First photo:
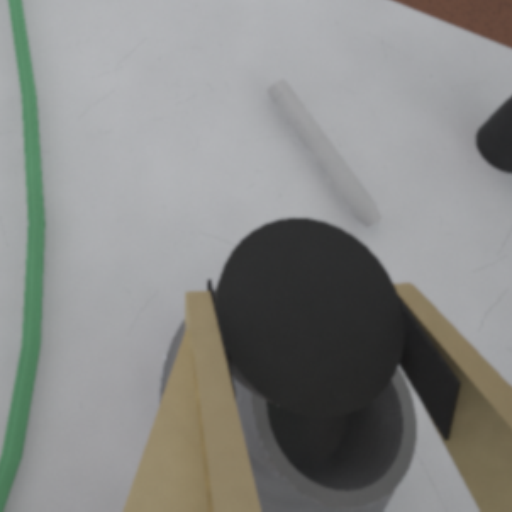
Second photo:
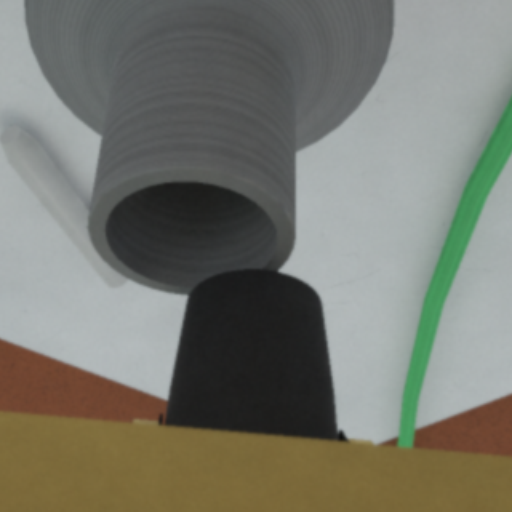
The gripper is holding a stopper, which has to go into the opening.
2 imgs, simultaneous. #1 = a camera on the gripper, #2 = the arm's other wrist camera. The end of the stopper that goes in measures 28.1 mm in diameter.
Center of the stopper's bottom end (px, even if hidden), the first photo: (265, 329)
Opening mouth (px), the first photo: (334, 407)
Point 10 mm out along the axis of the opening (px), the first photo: (350, 410)
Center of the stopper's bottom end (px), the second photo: (253, 308)
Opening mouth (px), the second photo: (191, 239)
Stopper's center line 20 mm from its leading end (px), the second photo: (251, 407)
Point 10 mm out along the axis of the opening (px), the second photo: (187, 289)
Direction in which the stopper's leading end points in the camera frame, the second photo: [0.06, -0.86, 0.51]
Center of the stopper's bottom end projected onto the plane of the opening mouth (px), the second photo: (254, 298)
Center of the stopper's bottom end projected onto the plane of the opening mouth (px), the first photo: (263, 329)
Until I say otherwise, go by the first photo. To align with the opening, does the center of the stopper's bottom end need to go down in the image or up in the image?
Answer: Down
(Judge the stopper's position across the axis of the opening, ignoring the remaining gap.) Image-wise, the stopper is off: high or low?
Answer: High
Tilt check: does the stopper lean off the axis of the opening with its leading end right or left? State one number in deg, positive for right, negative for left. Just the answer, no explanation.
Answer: 0.0
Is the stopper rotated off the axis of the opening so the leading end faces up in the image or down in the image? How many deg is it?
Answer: 0.0°
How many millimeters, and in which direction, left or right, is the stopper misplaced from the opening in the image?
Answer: 13.3 mm, left
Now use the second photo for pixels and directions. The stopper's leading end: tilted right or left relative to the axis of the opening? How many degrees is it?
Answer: 0.0°
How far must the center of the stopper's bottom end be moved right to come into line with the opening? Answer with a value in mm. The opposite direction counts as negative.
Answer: -11.5
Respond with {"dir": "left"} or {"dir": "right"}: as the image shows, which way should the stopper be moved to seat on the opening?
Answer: {"dir": "left"}
